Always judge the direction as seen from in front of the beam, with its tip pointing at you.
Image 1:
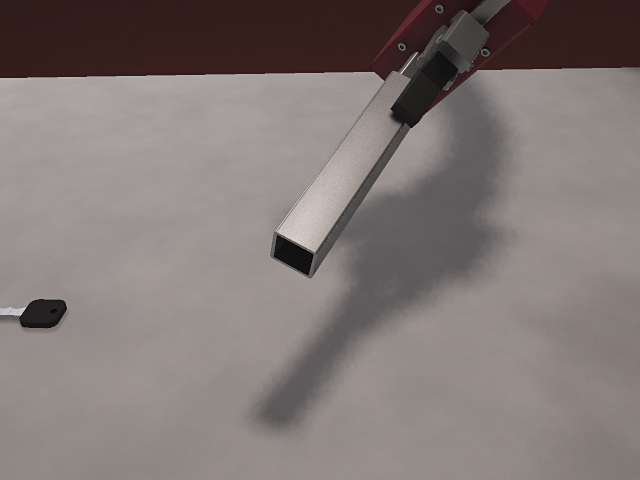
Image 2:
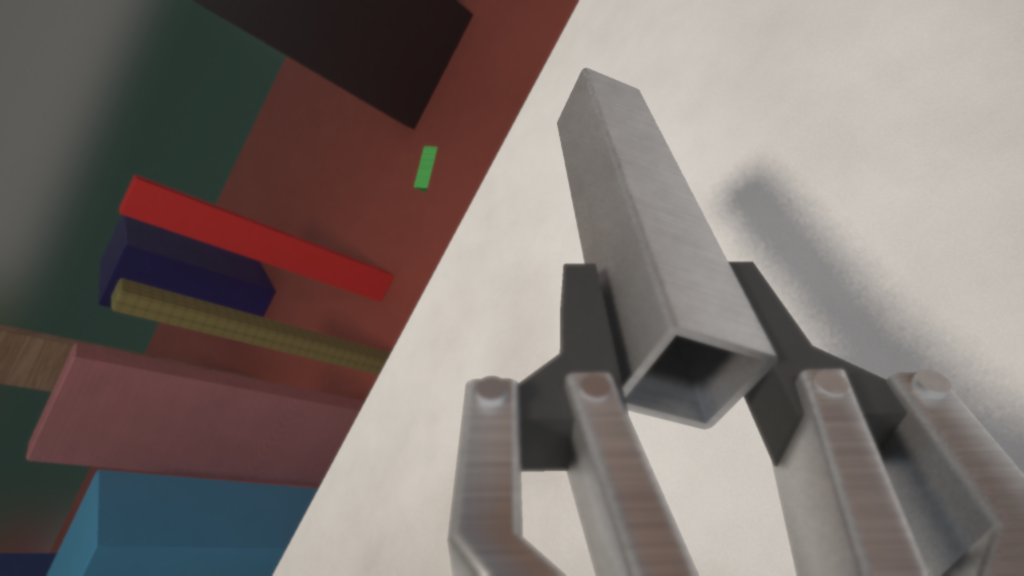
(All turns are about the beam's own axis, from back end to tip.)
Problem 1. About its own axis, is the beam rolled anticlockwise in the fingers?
Yes
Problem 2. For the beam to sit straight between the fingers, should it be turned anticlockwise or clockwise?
Clockwise
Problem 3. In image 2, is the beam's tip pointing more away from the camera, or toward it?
Away
